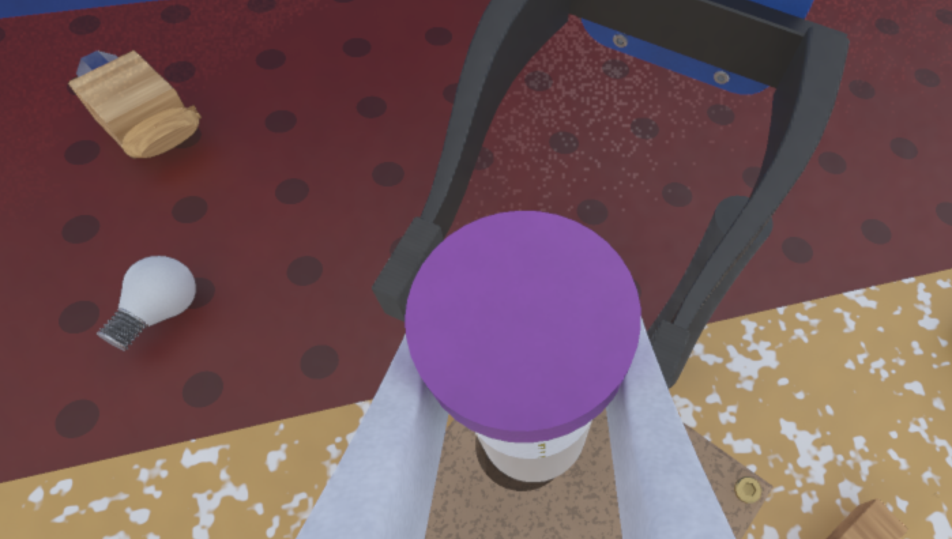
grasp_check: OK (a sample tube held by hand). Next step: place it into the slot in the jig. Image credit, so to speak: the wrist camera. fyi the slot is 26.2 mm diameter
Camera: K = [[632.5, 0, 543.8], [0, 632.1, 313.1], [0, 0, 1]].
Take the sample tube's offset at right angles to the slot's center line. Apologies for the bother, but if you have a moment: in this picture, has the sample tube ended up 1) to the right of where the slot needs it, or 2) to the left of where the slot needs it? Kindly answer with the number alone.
1
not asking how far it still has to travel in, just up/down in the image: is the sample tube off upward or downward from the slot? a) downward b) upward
a
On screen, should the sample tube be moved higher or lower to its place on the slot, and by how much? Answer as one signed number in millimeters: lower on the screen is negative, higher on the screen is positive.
+0.7 mm
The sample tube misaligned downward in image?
Yes
